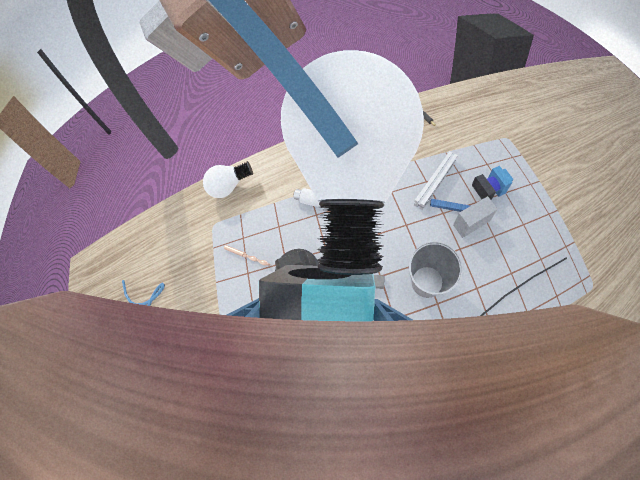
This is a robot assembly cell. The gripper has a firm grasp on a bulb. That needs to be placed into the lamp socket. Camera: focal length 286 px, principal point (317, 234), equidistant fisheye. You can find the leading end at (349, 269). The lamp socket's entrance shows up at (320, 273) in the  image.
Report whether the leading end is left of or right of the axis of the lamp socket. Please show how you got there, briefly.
Leading end at (349, 269), lamp socket at (320, 273)
Gap along the axis ≈ 3.7 mm
Pushed straight in, it lands at (349, 278)
Its miss has a component of 29.6 px right
Scale that way ≈ 2.46 px/mm
Offset = 29.6 / 2.46 = 12.0 mm
Answer: right

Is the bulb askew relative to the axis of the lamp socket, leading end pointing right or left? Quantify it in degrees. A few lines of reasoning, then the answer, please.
Leading end at (349, 269)
50 mm back along its center line: (352, 141)
If it were straight, that would be at (352, 141)
The difference has a component of 0.0 px left
At about 2.55 px/mm, that's 0.0 / 2.55 = 0.0 mm
Its rear end leans asin(0.0 / 50) = 0° that way
Answer: 0 deg

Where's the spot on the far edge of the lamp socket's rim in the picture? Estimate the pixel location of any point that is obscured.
(321, 268)

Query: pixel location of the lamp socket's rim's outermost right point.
(352, 273)

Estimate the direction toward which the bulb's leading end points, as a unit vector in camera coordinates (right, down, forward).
[-0.02, 1.00, 0.04]

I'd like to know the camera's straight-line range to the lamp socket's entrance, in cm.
12.2 cm
